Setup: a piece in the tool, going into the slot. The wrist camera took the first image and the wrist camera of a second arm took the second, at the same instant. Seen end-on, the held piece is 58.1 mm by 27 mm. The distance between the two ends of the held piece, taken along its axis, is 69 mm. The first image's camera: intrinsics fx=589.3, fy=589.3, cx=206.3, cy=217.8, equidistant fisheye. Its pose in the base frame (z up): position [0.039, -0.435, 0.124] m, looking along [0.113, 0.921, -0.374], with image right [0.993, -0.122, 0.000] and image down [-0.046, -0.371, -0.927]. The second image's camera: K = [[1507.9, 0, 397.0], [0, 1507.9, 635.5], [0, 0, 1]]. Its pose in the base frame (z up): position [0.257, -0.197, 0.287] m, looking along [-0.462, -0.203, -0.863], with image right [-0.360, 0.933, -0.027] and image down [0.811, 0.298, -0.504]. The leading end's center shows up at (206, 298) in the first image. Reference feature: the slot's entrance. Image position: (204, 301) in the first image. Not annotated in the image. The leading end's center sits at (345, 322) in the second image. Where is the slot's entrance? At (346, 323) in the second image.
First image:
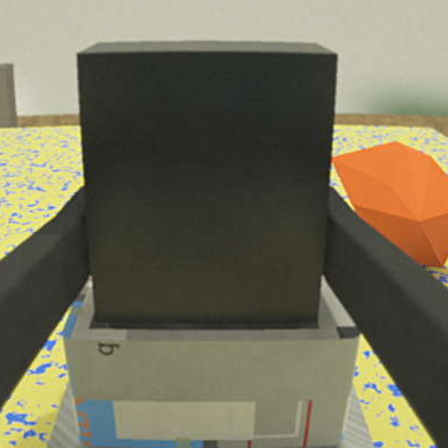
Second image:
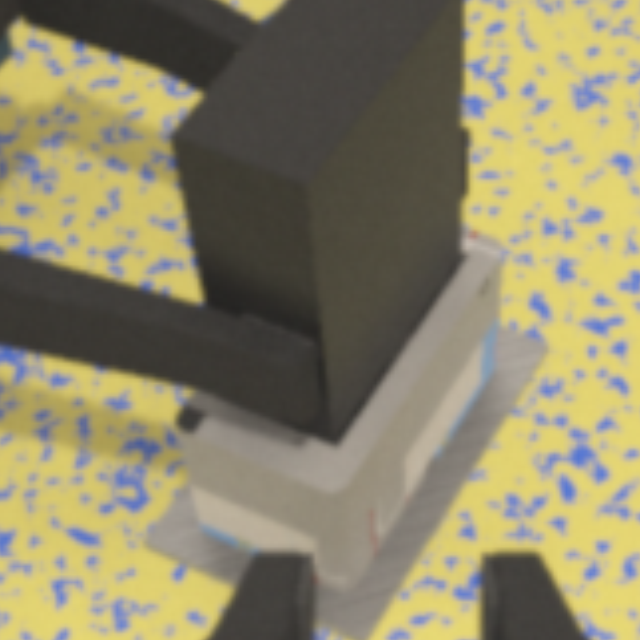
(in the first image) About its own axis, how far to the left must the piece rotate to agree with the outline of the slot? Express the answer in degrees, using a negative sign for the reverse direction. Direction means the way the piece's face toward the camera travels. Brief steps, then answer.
Across its leading end, its midline runs from (103, 297) to (309, 297)
Matched to the slot, that would run from (103, 297) to (309, 297)
So it's rolled about 0°
Answer: 0

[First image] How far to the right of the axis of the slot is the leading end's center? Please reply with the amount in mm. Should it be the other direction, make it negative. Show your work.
Leading end at (206, 298), slot at (204, 301)
Gap along the axis ≈ 1.1 mm
Pushed straight in, it lands at (206, 301)
Its miss has a component of 2.2 px to the right
Scale that way ≈ 3.58 px/mm
Offset = 2.2 / 3.58 = 0.6 mm
Answer: 0.6

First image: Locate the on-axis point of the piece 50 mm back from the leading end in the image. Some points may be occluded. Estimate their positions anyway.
(207, 121)

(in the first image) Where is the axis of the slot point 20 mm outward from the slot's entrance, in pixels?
(204, 236)

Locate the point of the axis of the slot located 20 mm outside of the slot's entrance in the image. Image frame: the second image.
(341, 256)

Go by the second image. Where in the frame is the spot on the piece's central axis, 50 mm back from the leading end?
(329, 139)

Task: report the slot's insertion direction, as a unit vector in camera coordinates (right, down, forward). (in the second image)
[0.03, 0.50, 0.86]

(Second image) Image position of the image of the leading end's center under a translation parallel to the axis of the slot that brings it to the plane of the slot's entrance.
(345, 325)
